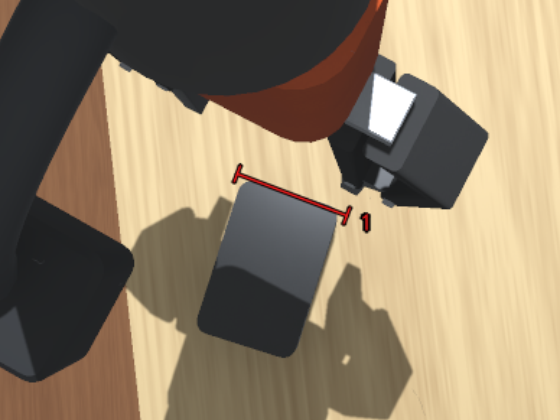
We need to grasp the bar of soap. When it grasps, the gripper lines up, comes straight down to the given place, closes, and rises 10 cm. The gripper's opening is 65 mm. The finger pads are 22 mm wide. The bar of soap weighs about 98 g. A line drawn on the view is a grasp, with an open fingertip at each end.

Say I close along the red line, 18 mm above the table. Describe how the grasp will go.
It's held firmly, and lifts cleanly.
